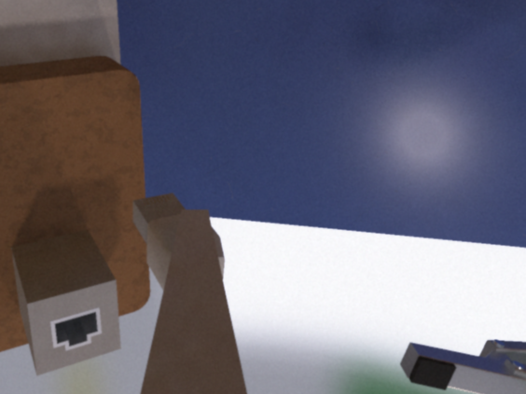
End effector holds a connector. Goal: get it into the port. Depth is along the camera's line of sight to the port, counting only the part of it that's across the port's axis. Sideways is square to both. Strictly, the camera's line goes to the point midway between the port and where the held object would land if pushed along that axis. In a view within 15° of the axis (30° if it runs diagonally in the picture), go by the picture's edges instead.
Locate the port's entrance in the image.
x=76, y=327
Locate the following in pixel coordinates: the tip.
x=152, y=206
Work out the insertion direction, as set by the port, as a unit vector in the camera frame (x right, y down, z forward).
[-0.42, -0.28, 0.86]
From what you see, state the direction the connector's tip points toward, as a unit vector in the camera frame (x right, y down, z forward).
[-0.42, -0.38, 0.82]
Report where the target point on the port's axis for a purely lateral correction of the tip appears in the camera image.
x=82, y=341
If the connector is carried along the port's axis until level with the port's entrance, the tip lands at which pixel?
x=144, y=196
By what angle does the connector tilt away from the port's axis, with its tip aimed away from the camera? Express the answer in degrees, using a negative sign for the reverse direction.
-6
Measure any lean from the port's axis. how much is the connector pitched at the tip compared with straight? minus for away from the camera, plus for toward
+6°
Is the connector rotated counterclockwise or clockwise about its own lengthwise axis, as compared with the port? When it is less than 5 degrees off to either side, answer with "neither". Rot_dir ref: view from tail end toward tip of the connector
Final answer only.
neither
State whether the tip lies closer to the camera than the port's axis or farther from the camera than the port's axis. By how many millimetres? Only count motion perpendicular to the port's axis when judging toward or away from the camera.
26 mm closer
